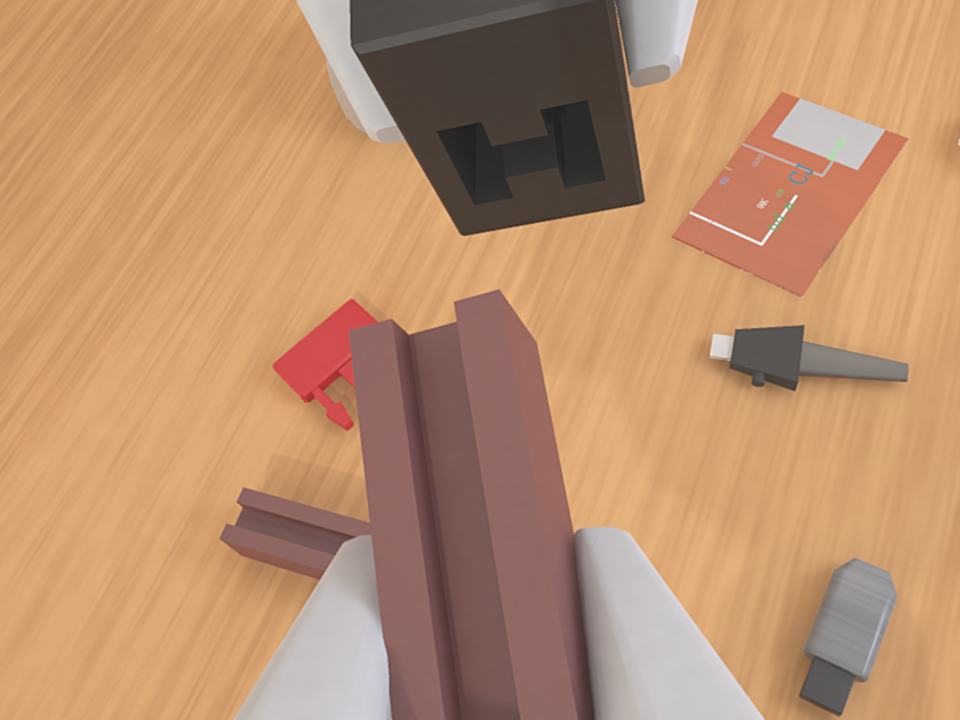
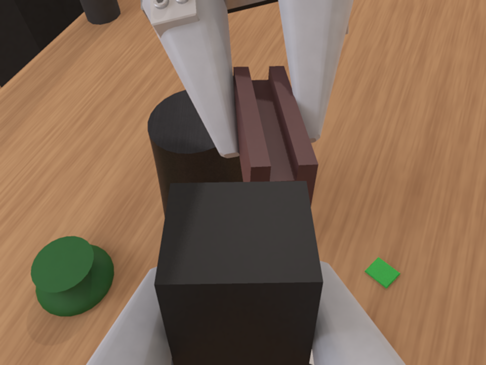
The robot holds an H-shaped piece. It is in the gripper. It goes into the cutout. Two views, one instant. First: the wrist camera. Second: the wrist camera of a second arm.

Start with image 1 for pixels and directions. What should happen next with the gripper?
Tilt the H-shaped piece's tail end 5 degrees left, pivoting on its tip. Roll it 3 degrees clockwise, as seen from its tail end. Move the H-shaped piece 11.9 mm right and 1.8 mm toward the camera. Then slide it straight in.
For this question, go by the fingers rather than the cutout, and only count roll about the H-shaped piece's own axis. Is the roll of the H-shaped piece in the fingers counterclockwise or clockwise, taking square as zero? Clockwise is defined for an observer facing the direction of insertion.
counterclockwise
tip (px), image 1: (448, 337)
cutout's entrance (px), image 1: (525, 157)
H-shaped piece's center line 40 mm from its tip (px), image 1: (499, 667)
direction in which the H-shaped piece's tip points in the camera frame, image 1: [-0.15, -0.92, 0.36]
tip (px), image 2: (281, 191)
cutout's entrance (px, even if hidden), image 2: (241, 259)
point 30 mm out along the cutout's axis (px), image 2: (240, 179)
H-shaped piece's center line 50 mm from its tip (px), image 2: (260, 100)
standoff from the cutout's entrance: 24.2 mm
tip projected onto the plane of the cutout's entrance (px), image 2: (288, 257)
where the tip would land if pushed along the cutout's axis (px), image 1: (438, 171)
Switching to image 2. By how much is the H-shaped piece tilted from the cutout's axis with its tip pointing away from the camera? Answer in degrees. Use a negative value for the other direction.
0
